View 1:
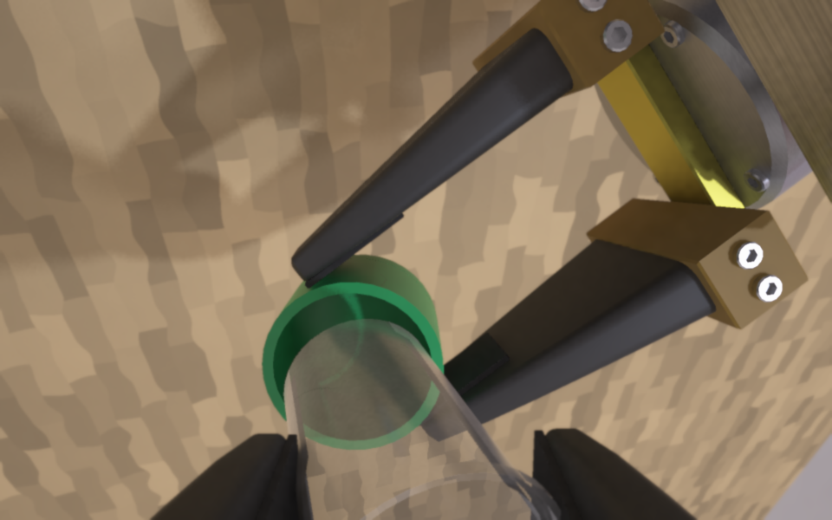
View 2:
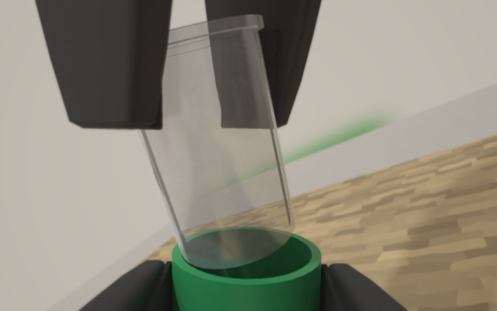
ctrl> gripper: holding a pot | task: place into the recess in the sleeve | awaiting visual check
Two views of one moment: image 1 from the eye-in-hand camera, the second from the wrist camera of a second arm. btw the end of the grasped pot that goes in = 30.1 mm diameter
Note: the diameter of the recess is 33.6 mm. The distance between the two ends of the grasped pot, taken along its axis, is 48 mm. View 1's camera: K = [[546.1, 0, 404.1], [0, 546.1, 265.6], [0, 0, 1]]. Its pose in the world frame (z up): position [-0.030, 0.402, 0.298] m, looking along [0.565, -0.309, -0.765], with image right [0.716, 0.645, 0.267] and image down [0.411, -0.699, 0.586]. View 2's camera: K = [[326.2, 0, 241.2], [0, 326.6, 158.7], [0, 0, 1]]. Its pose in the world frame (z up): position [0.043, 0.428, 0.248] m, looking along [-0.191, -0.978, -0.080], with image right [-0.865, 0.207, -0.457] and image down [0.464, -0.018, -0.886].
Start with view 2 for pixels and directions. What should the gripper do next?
Tilt the pot's rear end 14.4° to the right and 10.9° away from the viewer, pivoting on its leading end. Shift the pot 2 mm to the right. Then push it straight in.
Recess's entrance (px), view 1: [352, 369]
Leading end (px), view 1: [359, 386]
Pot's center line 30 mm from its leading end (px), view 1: [401, 489]
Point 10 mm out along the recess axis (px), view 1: [347, 392]
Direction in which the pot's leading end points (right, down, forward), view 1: [-0.29, -0.32, 0.90]
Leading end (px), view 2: [237, 231]
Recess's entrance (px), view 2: [246, 248]
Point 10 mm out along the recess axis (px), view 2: [246, 211]
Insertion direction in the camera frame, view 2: [-0.01, 0.99, 0.10]
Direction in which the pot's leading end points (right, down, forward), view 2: [0.24, 0.93, 0.28]
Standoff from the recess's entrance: 5 mm
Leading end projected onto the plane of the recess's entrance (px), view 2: [237, 249]
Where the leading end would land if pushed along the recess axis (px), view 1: [361, 376]
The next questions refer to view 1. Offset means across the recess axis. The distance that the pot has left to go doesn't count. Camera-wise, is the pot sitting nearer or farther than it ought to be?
farther
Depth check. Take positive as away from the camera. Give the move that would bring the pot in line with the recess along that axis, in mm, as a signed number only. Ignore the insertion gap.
-1
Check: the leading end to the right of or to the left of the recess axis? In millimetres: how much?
Right, 2 mm
